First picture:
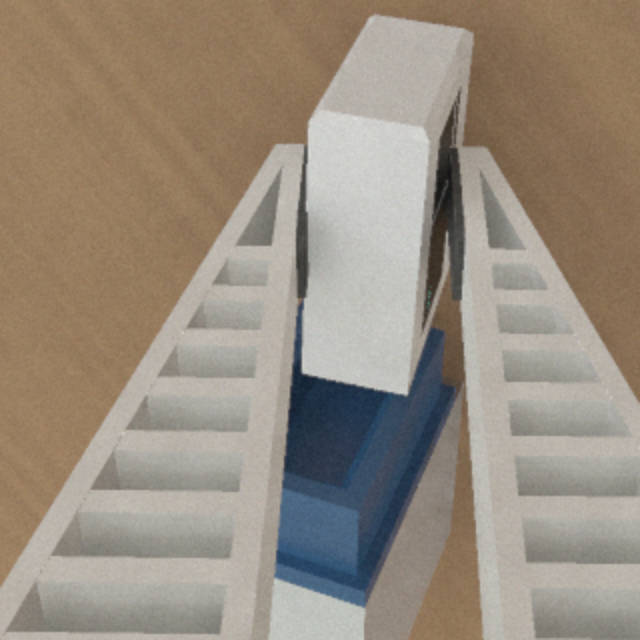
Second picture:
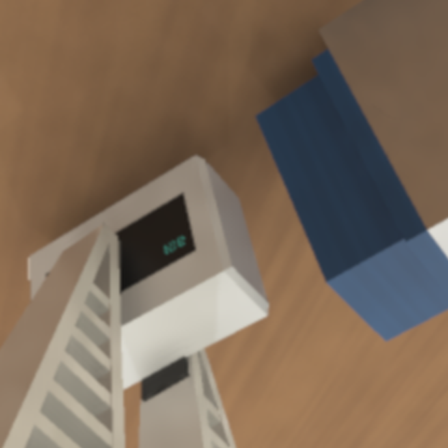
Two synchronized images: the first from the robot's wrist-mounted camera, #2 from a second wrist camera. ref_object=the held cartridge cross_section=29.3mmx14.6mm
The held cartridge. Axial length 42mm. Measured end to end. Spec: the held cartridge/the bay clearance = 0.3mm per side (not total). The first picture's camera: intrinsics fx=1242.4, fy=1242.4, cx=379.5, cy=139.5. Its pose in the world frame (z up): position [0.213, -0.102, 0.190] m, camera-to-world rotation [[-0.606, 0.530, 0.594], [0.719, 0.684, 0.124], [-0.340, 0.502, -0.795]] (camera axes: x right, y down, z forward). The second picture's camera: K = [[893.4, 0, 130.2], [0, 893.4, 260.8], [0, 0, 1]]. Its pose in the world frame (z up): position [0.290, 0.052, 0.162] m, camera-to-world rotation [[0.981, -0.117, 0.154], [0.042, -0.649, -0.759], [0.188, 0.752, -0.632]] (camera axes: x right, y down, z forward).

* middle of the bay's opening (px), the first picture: x=329, y=392
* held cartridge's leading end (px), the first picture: x=379, y=322
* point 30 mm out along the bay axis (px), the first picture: x=331, y=229
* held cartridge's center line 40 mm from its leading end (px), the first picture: x=396, y=78
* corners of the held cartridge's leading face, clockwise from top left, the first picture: x=361, y=259, x=440, y=275, x=400, y=394, x=312, y=375
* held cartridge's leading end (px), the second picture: x=235, y=229
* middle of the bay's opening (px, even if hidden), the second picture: x=318, y=226
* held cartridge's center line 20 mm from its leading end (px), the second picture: x=142, y=281
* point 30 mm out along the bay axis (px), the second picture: x=177, y=308
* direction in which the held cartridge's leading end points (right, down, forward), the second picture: [0.81, -0.47, -0.36]
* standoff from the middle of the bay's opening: 12.3 mm
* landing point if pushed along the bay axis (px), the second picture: x=296, y=192
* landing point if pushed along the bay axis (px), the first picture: x=377, y=385

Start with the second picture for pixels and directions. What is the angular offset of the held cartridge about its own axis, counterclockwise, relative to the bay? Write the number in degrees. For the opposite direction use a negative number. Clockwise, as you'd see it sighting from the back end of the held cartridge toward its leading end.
6

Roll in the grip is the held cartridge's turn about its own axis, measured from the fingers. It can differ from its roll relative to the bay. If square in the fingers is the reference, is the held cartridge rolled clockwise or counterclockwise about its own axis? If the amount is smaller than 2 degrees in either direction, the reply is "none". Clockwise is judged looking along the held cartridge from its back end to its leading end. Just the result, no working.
clockwise

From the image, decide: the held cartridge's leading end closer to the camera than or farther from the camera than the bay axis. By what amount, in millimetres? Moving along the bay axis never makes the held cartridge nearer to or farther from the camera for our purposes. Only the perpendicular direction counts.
closer, 2.2 mm

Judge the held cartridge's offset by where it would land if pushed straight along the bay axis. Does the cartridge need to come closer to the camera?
No.

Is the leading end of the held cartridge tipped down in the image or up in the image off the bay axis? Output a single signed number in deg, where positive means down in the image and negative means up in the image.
2

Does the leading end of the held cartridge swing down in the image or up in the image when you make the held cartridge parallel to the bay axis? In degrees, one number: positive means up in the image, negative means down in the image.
2
